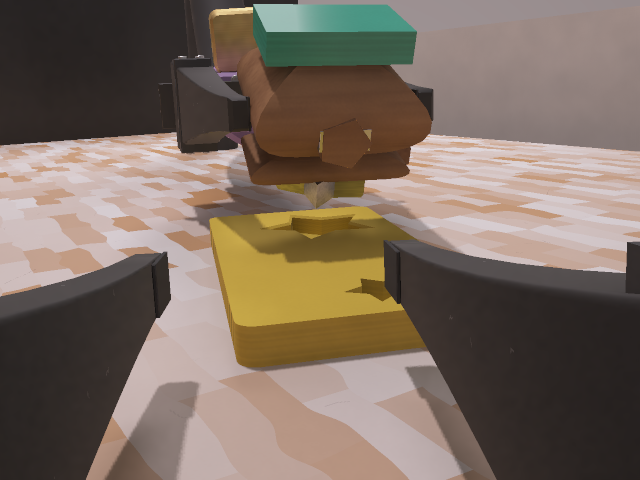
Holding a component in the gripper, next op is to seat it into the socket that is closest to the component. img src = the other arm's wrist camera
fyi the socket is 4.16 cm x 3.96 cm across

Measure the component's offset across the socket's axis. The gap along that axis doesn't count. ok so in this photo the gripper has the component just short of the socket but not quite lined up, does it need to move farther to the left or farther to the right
farther to the left
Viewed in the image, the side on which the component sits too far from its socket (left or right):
Right
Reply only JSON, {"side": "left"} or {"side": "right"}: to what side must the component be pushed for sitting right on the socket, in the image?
{"side": "left"}
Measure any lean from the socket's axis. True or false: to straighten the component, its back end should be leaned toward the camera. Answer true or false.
false
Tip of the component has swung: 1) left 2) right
1
